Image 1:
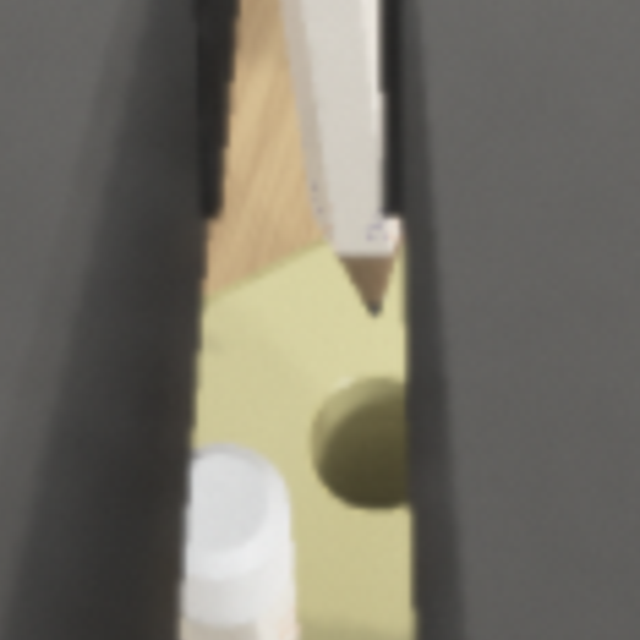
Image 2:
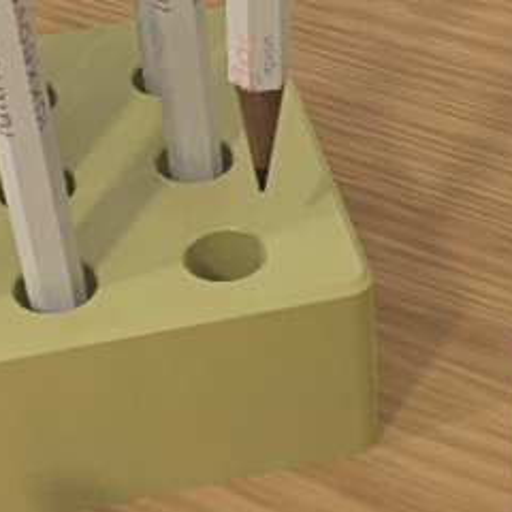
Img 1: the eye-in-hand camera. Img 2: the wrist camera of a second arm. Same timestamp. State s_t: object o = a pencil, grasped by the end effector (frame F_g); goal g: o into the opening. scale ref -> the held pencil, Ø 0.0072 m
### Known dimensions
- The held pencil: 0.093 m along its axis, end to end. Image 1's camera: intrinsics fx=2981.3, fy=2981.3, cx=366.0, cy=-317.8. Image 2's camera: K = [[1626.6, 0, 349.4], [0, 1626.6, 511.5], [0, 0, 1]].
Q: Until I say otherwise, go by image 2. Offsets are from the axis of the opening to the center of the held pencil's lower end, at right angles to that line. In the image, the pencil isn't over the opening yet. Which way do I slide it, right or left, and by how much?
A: Left, 5.3 mm
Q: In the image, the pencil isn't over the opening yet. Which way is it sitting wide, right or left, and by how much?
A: Right, 5.3 mm
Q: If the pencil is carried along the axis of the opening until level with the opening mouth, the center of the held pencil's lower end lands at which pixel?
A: (268, 258)
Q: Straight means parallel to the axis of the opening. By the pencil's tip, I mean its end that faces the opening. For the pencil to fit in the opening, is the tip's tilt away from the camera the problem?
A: No
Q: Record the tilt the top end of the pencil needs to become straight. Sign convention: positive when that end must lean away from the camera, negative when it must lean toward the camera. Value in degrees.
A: -2°
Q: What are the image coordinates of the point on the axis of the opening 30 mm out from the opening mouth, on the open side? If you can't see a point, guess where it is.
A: (200, 41)
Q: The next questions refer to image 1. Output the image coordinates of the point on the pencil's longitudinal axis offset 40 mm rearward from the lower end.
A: (341, 26)
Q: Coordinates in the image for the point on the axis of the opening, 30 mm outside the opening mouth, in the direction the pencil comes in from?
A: (378, 272)
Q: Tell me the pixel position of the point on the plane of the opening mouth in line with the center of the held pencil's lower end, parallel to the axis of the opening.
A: (375, 370)
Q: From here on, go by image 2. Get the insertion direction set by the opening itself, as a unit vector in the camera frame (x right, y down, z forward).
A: [0.04, 0.68, 0.73]
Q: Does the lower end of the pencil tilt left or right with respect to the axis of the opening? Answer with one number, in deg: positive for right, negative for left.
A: -3
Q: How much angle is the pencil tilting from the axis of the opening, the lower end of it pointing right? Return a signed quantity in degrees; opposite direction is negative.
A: -3
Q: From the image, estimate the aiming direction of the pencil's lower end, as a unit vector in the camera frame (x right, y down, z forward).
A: [-0.02, 0.71, 0.70]
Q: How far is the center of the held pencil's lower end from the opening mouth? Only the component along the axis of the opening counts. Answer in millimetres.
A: 10.4 mm
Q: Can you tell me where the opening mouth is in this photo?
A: (225, 253)
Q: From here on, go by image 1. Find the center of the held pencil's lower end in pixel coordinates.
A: (375, 314)
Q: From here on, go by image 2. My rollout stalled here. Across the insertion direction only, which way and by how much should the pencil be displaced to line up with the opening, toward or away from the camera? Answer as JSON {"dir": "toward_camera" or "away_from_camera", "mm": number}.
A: {"dir": "away_from_camera", "mm": 1.9}
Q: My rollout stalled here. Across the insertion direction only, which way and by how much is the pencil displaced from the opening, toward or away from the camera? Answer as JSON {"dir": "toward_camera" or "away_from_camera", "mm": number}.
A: {"dir": "toward_camera", "mm": 1.9}
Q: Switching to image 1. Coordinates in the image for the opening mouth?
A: (378, 441)
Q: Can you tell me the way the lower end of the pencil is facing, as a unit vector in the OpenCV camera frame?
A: [0.06, 0.62, 0.78]
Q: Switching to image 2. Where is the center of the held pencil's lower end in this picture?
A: (262, 190)
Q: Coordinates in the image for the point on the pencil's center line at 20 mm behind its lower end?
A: (258, 39)
